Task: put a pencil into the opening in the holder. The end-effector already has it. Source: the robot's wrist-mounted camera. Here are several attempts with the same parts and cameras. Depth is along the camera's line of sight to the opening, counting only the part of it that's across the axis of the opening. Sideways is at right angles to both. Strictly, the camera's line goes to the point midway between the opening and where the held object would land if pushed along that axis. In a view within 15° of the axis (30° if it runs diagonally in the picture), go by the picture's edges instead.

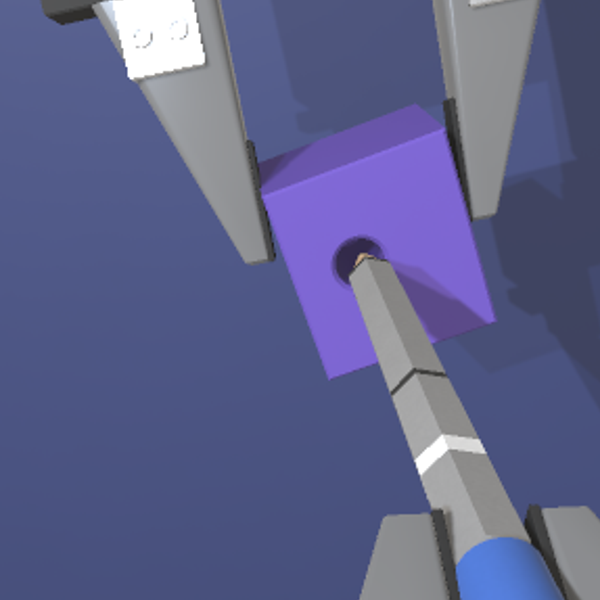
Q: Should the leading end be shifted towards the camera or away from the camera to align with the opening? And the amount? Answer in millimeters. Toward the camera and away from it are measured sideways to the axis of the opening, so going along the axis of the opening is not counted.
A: away, 4.1 mm
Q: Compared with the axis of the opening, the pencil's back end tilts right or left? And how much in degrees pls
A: left, 0.3°
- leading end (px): (361, 254)
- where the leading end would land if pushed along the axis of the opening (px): (358, 246)

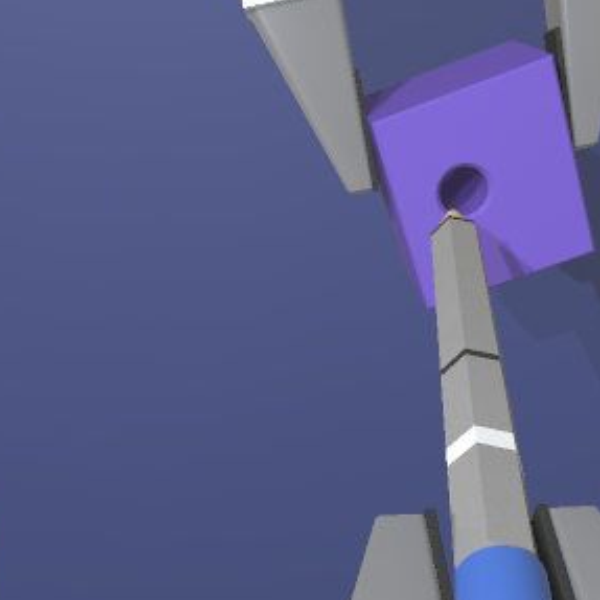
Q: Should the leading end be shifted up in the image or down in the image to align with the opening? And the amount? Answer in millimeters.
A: down, 0.6 mm
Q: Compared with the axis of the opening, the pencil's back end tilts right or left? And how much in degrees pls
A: left, 8.7°
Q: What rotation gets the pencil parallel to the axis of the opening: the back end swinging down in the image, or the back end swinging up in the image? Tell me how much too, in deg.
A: up, 5.1°
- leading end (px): (451, 210)
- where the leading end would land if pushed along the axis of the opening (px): (435, 190)

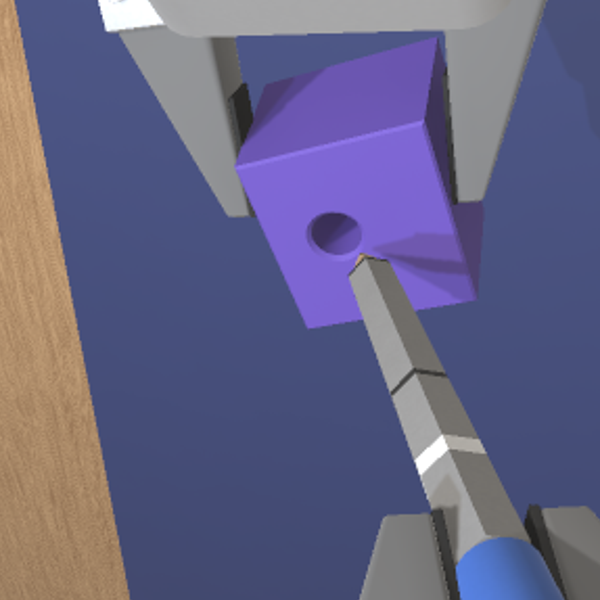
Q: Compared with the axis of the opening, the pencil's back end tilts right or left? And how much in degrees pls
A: right, 9.6°
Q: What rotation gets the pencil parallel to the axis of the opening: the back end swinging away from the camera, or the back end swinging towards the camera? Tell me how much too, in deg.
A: away, 23.2°
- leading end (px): (361, 254)
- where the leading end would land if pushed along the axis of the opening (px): (364, 241)

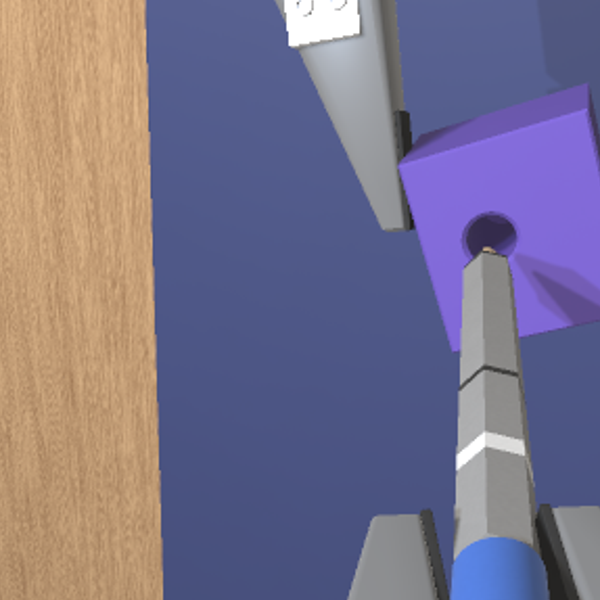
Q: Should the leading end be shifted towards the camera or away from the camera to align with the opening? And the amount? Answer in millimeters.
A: away, 1.7 mm
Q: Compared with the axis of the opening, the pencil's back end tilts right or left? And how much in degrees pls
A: right, 5.3°
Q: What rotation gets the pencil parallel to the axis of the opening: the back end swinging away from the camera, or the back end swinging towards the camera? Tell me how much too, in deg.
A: away, 1.6°
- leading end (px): (487, 248)
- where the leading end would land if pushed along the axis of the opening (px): (491, 233)

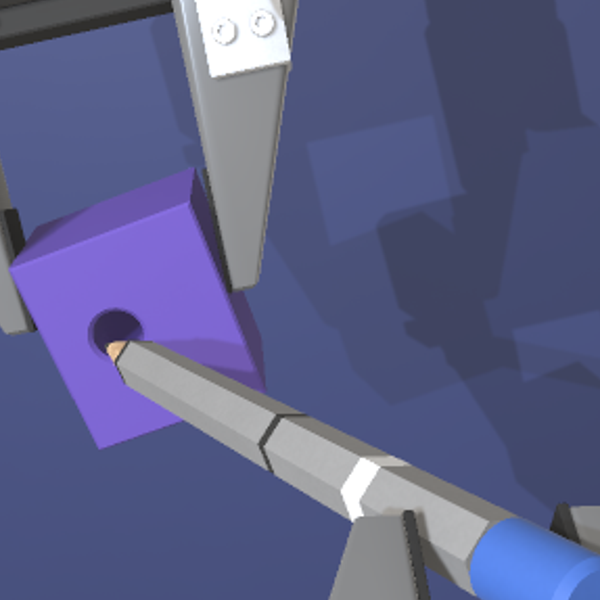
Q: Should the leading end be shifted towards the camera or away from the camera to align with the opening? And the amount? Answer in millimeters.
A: away, 1.4 mm
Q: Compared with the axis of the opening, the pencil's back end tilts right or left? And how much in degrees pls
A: right, 23.0°
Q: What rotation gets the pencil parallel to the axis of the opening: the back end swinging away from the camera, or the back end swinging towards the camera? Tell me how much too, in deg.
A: away, 17.2°
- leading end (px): (107, 345)
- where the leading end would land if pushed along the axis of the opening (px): (112, 328)

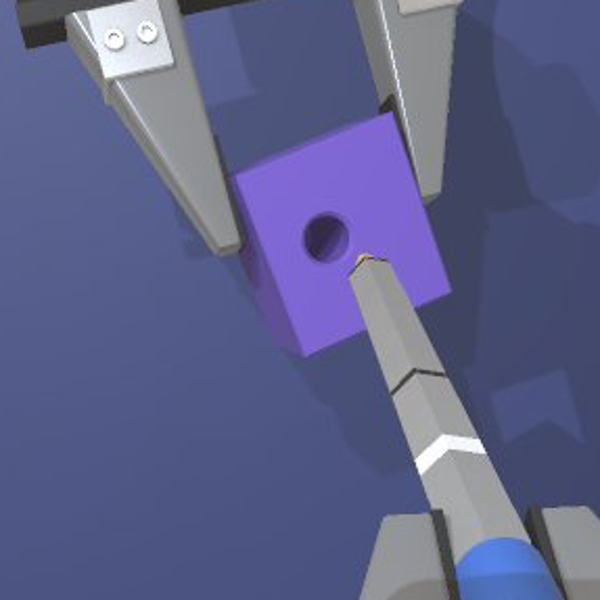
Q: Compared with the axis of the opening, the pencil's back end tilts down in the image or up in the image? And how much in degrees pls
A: down, 15.1°
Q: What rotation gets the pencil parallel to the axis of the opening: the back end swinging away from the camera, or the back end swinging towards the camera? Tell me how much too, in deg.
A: away, 9.7°
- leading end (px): (361, 254)
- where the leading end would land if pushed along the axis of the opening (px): (327, 250)
